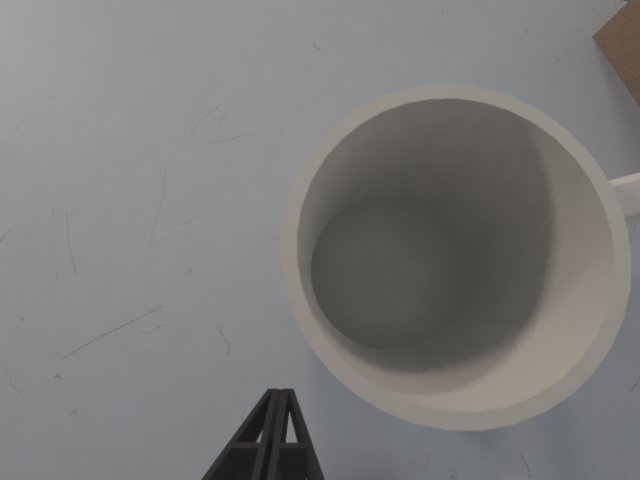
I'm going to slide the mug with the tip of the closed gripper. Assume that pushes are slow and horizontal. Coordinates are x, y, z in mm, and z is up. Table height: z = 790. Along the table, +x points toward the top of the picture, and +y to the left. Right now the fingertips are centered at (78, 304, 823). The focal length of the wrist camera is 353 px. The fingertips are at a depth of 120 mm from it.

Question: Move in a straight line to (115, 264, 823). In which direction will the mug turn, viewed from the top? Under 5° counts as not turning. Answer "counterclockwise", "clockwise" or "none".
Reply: none

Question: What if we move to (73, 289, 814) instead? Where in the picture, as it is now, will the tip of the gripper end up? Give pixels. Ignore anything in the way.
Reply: (324, 405)

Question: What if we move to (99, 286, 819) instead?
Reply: (332, 335)

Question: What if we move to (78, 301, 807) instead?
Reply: (292, 386)

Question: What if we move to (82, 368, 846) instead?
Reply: (38, 406)

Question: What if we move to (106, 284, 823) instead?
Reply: (337, 313)

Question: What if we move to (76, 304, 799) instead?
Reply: (288, 386)
